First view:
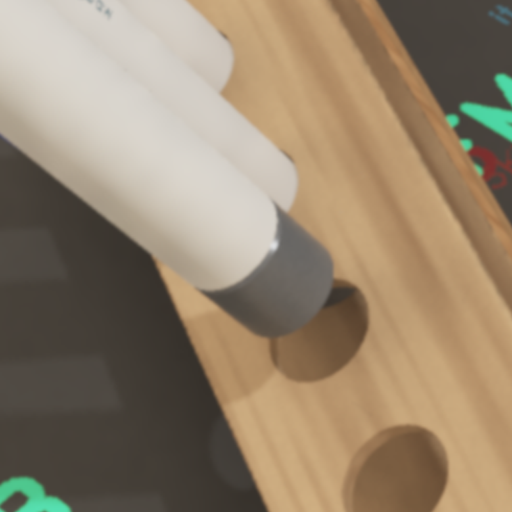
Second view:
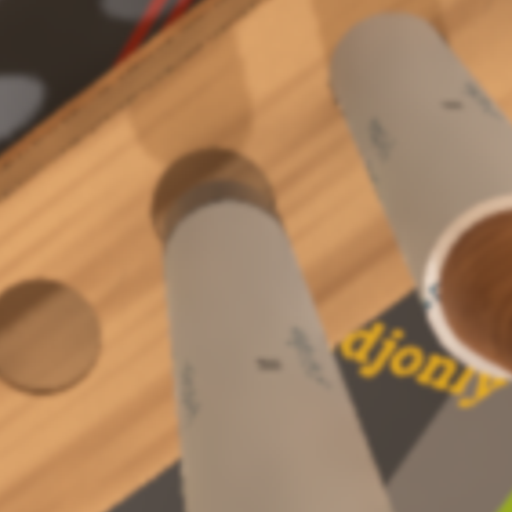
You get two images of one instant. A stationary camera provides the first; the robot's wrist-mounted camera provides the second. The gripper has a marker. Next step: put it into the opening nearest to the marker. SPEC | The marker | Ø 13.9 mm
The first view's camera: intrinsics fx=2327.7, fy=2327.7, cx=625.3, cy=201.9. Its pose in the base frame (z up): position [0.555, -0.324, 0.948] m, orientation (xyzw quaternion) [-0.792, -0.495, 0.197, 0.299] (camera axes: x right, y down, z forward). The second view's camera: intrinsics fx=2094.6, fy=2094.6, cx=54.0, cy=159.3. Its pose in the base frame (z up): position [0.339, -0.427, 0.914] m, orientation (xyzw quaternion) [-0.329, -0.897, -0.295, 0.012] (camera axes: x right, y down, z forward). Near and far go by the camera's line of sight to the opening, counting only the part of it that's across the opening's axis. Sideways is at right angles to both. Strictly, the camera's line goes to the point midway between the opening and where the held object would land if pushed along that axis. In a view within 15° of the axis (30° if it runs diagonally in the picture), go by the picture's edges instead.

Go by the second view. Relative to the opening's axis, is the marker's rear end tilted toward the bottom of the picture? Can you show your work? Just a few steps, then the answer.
Leading end at [222, 238]
50 mm back along its center line: [250, 357]
If it were straight, that would be at [236, 377]
The difference has a component of 20.4 px toward the top of the picture
At about 10.78 px/mm, that's 20.4 / 10.78 = 1.9 mm
Its rear end leans asin(1.9 / 50) = 2° that way, so its leading end points toward the bottom of the picture
Answer: no
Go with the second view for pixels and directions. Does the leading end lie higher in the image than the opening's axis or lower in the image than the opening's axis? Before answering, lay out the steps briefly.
Leading end at [222, 238], opening at [213, 208]
Gap along the axis ≈ 9.5 mm
Pushed straight in, it lands at [220, 218]
Its miss has a component of 10.0 px toward the bottom of the picture
Scale that way ≈ 8.34 px/mm
Offset = 10.0 / 8.34 = 1.2 mm
Answer: lower
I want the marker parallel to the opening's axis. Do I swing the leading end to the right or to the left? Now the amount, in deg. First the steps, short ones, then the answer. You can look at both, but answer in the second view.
Leading end at [222, 238]
50 mm back along its center line: [250, 357]
If it were straight, that would be at [236, 377]
The difference has a component of 13.5 px to the right
At about 11.3 px/mm, that's 13.5 / 11.3 = 1.2 mm
Its rear end leans asin(1.2 / 50) = 1° that way, so its leading end points to the left
Answer: right, 1°
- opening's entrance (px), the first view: [318, 330]
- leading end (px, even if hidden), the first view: [289, 290]
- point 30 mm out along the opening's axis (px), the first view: [188, 221]
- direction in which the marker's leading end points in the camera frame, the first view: [0.43, 0.48, 0.76]
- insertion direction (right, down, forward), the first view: [0.40, 0.46, 0.79]
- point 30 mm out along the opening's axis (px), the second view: [219, 276]
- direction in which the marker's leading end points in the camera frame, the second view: [0.03, -0.17, 0.98]
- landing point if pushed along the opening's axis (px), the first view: [328, 323]
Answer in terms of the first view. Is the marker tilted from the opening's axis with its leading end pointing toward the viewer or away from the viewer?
toward
